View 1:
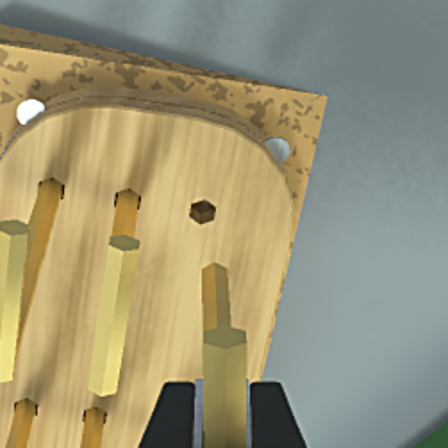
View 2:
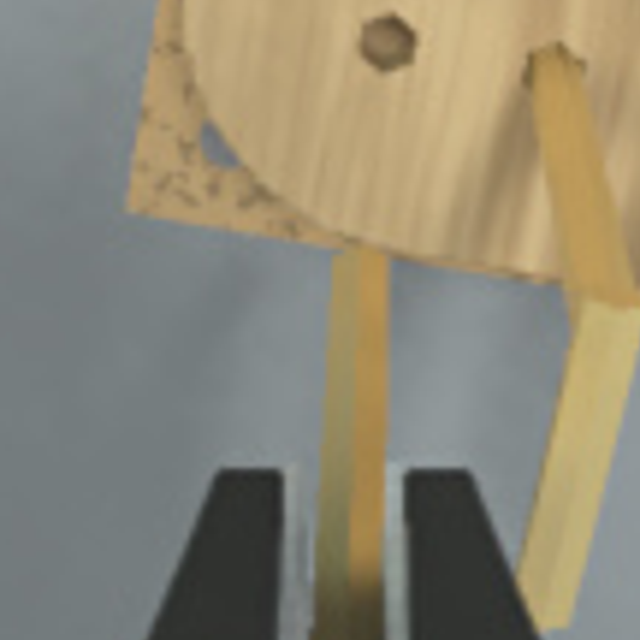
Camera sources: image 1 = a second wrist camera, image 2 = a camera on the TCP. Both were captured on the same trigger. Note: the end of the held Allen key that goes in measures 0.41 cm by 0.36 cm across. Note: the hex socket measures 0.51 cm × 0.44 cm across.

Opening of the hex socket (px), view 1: [202, 212]
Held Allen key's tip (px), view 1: [214, 274]
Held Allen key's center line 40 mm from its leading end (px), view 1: [221, 436]
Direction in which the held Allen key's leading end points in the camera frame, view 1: [-0.02, -0.32, 0.95]
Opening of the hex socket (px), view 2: [387, 43]
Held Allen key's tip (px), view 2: [361, 269]
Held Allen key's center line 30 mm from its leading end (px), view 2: [350, 539]
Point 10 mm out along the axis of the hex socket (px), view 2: [386, 82]
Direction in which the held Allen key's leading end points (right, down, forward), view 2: [0.02, -0.37, 0.93]
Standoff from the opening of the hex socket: 31 mm
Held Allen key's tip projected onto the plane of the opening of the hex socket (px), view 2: [369, 117]
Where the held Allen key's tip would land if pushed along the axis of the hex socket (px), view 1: [210, 180]
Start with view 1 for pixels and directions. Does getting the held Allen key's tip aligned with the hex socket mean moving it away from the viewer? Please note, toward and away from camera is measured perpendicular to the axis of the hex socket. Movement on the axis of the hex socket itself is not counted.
Yes
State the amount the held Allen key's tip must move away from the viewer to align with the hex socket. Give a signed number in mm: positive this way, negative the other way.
6
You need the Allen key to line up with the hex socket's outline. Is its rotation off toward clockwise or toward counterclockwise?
It's off toward counterclockwise.
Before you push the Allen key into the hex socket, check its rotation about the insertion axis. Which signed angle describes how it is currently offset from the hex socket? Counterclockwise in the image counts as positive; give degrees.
+10°
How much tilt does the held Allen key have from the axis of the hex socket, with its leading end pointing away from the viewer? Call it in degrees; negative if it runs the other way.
6
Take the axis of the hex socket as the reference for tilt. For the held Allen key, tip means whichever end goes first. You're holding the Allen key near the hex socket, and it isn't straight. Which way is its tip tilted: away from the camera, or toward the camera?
away
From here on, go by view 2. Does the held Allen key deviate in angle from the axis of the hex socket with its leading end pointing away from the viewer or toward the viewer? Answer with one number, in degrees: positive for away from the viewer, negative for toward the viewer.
-6
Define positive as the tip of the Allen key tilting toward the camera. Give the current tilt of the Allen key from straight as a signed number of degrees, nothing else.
6
